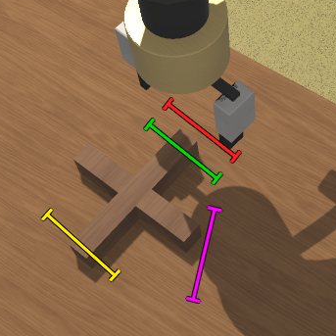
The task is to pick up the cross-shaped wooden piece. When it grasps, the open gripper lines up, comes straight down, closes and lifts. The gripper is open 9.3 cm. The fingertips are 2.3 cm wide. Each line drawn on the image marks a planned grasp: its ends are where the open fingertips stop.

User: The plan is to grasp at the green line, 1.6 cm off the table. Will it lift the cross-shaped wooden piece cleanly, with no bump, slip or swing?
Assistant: Yes.
